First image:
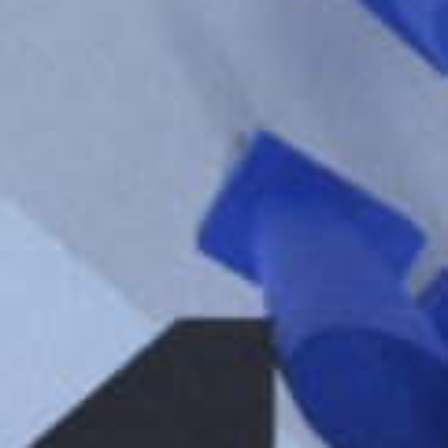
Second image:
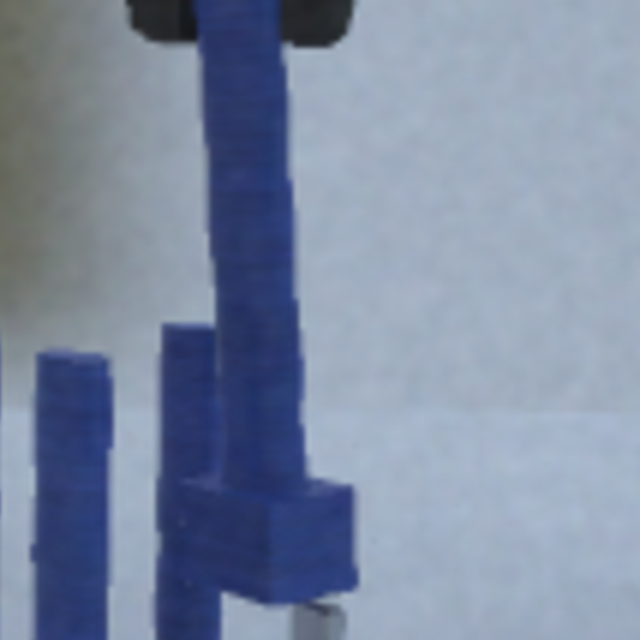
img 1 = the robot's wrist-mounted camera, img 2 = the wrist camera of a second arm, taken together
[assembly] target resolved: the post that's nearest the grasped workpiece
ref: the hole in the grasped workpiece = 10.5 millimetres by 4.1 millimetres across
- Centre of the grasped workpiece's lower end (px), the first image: (303, 225)
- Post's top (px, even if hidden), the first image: (254, 248)
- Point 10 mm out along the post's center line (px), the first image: (252, 270)
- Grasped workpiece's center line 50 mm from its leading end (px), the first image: (342, 306)
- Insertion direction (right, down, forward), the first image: [-0.01, -0.16, 0.99]
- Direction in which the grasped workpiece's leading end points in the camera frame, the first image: [-0.05, -0.07, 1.00]
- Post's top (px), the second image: (318, 600)
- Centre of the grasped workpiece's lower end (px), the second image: (269, 584)
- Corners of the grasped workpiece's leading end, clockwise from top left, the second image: (180, 580), (267, 561), (361, 589), (272, 609)
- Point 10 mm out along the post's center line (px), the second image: (321, 520)
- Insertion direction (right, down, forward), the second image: [-0.01, 0.98, 0.18]
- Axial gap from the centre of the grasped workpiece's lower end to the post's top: 1.9 mm
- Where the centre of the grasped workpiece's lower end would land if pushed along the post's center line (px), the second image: (269, 599)
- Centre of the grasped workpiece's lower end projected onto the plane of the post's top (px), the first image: (303, 221)
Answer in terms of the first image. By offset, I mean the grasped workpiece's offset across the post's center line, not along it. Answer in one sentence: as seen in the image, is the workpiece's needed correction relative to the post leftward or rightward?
Its needed correction is leftward.
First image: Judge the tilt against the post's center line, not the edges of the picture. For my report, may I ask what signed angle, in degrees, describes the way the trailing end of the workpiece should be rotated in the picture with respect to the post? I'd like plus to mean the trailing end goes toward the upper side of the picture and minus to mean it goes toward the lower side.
-5°
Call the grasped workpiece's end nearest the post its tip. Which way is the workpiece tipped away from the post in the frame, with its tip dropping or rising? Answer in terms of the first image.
dropping
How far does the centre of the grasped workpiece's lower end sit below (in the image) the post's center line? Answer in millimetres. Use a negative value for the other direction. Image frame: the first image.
-2.9
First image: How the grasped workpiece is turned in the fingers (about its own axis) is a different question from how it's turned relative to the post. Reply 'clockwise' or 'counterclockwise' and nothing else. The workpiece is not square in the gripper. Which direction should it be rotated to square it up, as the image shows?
counterclockwise
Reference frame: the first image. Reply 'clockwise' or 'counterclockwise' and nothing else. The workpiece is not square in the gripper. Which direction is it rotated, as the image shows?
clockwise
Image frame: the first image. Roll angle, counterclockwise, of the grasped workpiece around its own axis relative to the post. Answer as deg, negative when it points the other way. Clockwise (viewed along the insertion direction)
10
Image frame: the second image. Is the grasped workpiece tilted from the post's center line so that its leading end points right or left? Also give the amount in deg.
Right, 4°
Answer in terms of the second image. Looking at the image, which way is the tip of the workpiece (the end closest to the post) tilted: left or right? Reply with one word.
right
